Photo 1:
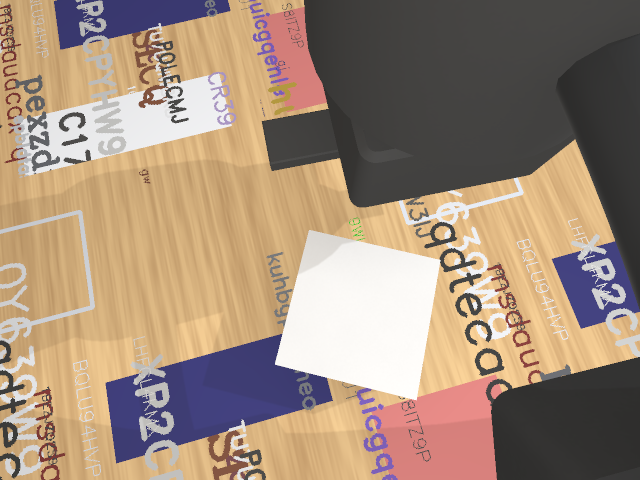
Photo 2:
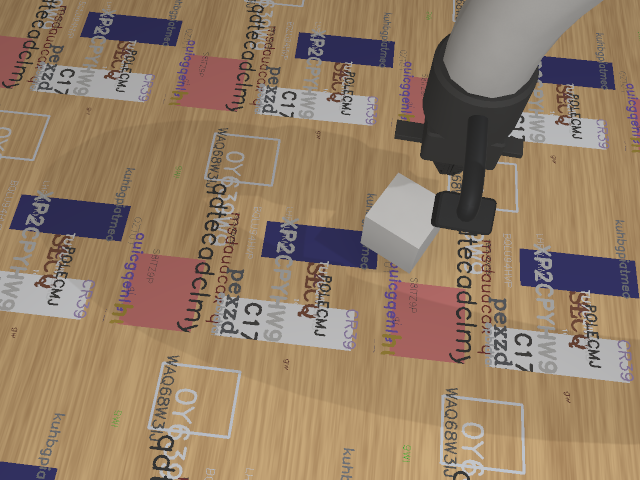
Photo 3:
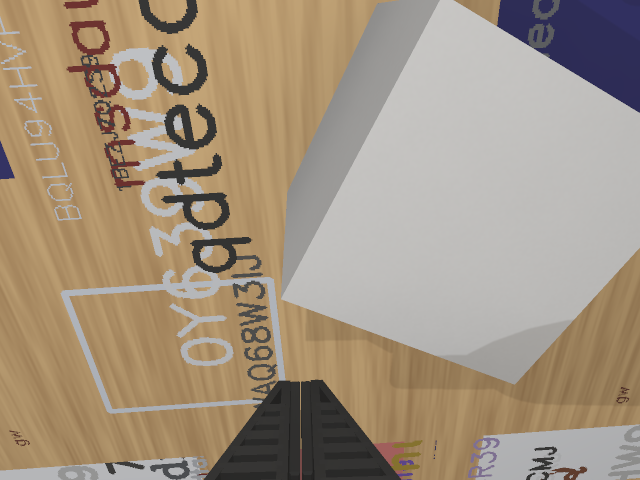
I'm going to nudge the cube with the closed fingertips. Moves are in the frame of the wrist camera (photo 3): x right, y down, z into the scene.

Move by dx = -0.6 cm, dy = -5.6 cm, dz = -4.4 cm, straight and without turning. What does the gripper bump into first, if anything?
The cube
